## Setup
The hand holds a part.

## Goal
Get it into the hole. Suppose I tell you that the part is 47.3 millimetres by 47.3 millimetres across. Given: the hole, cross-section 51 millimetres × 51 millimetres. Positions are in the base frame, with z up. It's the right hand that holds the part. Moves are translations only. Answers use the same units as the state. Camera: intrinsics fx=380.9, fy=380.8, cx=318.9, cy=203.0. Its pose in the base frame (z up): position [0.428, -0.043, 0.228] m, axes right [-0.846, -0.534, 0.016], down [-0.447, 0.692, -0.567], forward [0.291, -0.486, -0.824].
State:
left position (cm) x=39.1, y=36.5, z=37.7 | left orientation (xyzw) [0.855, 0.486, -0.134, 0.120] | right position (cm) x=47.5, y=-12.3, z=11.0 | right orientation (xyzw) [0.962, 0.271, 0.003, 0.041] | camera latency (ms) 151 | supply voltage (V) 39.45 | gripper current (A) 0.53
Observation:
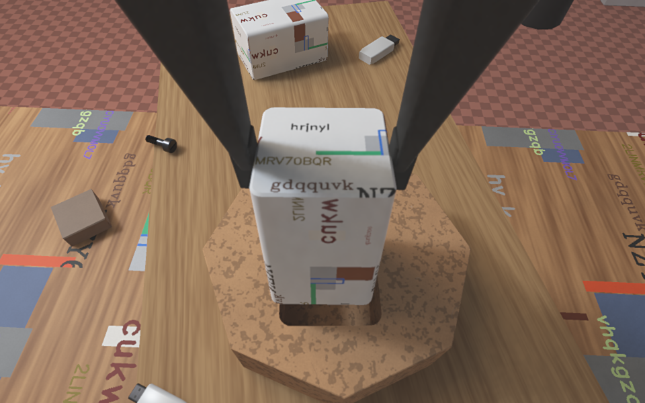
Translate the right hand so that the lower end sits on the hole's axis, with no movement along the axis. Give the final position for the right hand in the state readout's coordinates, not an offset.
x=47.0, y=-12.3, z=11.0
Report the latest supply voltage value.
39.45 V
